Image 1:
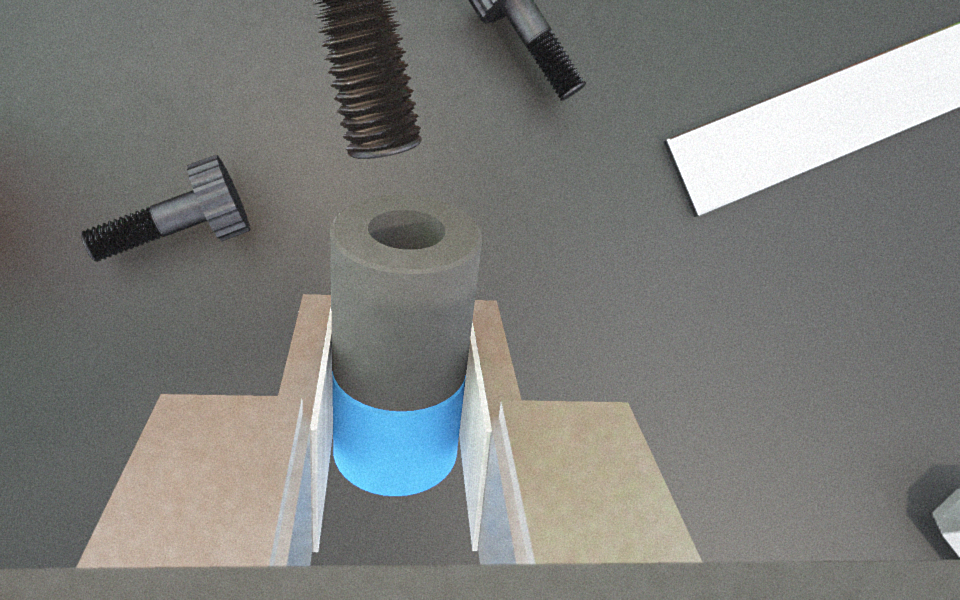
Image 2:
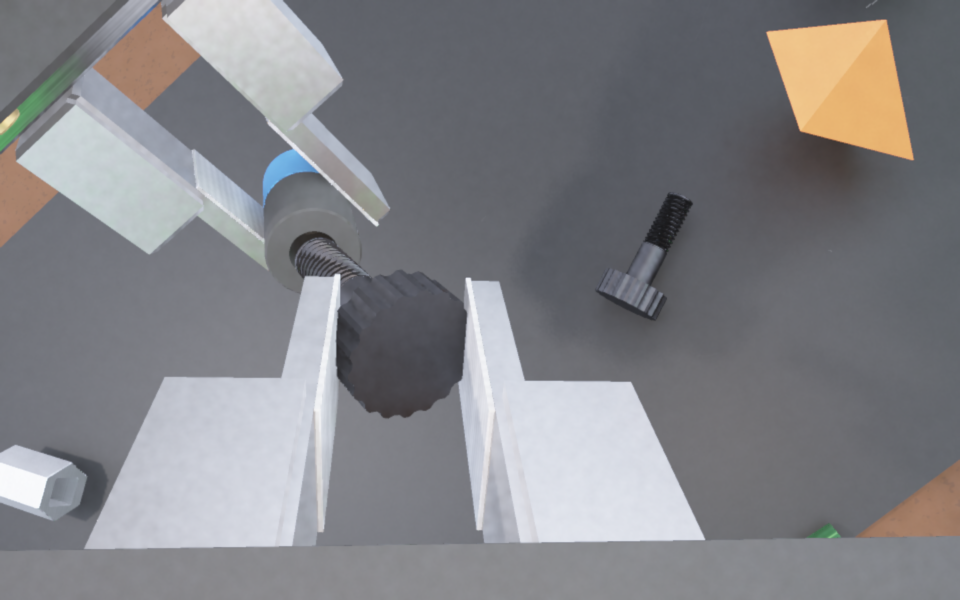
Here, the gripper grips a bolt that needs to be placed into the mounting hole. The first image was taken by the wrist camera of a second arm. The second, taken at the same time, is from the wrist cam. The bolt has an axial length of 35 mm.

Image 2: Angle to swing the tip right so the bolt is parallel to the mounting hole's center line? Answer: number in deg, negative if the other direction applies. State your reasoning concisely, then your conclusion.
Tip at (316, 258)
30 mm back along its center line: (399, 340)
If it were straight, that would be at (332, 353)
The difference has a component of 68.9 px right
At about 7.5 px/mm, that's 68.9 / 7.5 = 9.2 mm
Its back end leans asin(9.2 / 30) = 18° that way, so its tip points left
Answer: 18

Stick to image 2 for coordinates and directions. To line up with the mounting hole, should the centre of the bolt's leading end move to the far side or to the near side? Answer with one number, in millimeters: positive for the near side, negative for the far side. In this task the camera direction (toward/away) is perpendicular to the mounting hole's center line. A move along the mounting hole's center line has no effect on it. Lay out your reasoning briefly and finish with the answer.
Image 2: tip at (316, 258), mounting hole at (314, 253)
Image 1: tip at (385, 148), mounting hole at (406, 229)
Let g be the gap along the axis, d the offset away from image 2's camera, and s the offset to the right in image 2
s ≈ 0.3 mm
In image 2 it looks 0.9 mm out along the axis: 0.42 g + 0.91 d = 0.9
In image 1 it looks 8.1 mm out along the axis: 0.86 g + 0.42 d + 0.28 s = 8.1
Solving: g = 11.4 mm, d = -4.3 mm
Answer: -4.3

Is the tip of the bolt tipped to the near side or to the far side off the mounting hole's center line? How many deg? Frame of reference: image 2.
1° to the near side
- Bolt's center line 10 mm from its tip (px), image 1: (363, 47)
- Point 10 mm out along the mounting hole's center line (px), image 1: (411, 148)
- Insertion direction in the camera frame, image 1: [-0.10, 0.81, 0.57]
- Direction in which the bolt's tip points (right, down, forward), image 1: [0.16, 0.89, 0.42]
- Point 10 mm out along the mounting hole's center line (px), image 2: (318, 278)
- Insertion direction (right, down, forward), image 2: [-0.25, -0.46, 0.85]
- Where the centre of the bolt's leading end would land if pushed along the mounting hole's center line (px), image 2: (312, 232)
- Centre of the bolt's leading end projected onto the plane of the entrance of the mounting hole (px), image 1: (382, 243)
